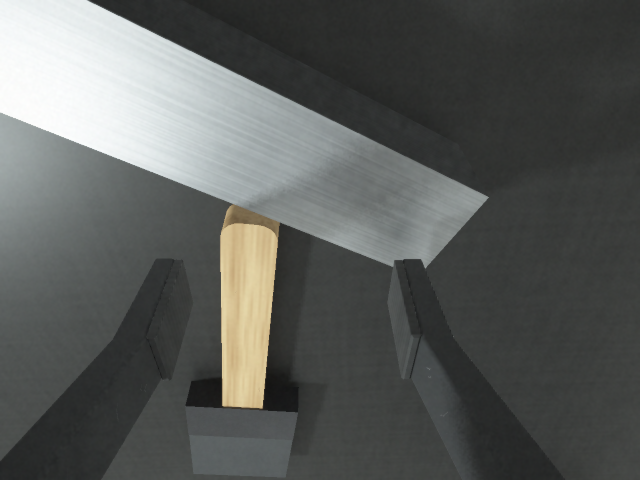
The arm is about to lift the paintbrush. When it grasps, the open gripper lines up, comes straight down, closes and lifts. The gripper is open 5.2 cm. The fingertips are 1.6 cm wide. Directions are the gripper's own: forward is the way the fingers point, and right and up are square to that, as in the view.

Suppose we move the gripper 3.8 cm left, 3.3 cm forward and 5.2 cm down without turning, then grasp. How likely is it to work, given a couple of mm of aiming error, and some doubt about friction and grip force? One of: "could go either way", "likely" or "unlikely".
unlikely

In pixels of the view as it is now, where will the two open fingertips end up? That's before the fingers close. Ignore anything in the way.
(131, 317) and (265, 317)

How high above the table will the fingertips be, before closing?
0.5 cm
